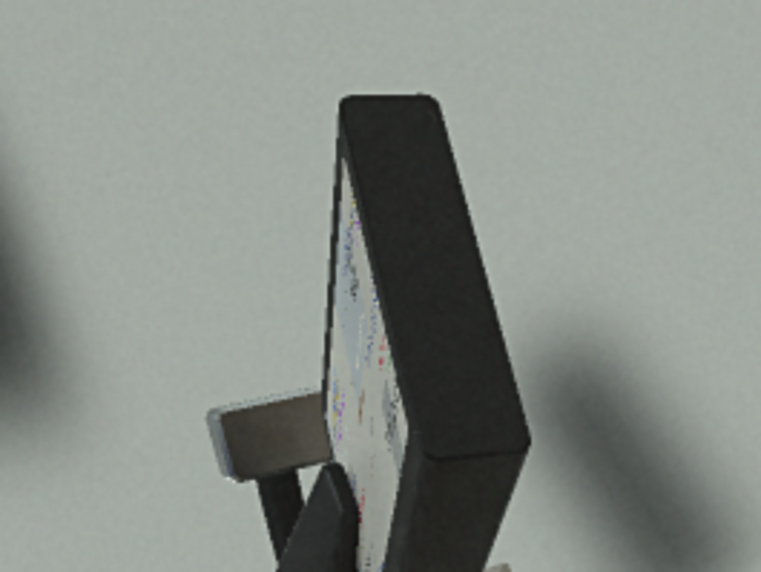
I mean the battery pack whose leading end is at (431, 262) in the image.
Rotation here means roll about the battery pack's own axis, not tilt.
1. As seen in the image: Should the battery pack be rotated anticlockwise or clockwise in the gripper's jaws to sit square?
anticlockwise

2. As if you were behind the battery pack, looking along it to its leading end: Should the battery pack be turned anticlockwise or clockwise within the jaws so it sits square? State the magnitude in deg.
8° clockwise

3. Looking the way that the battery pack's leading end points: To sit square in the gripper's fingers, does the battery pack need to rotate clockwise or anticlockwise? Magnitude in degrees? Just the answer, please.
8° clockwise

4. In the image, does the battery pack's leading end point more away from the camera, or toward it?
toward

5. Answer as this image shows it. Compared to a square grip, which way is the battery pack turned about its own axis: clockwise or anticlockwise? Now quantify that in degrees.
8° clockwise
